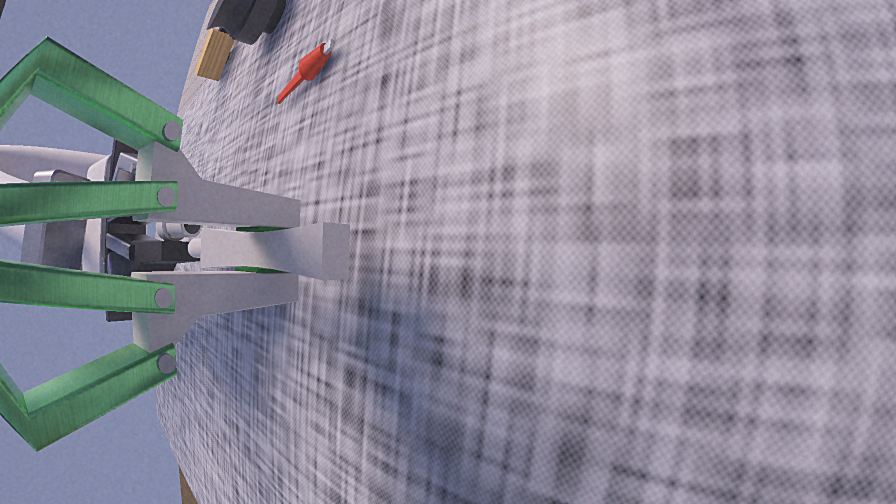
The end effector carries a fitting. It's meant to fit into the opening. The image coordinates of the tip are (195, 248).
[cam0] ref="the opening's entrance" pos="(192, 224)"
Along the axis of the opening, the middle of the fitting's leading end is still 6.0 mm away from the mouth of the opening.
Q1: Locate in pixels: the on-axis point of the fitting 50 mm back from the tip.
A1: (269, 249)
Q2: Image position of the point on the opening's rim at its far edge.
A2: (200, 224)
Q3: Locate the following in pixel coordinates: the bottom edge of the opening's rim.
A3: (192, 234)
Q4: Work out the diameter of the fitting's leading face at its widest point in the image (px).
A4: 19 px
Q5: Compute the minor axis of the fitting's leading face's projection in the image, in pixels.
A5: 16 px
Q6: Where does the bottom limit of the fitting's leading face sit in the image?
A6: (196, 257)
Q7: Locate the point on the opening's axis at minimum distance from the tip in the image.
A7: (199, 223)
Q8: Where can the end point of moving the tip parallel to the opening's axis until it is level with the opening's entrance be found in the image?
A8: (188, 247)
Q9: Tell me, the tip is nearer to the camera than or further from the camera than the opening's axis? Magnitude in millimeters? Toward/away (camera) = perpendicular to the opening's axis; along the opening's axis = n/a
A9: nearer, 2 mm
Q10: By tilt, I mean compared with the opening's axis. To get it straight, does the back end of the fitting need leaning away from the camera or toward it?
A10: Away from the camera
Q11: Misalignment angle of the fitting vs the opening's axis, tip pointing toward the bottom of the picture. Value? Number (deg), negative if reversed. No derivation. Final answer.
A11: 0
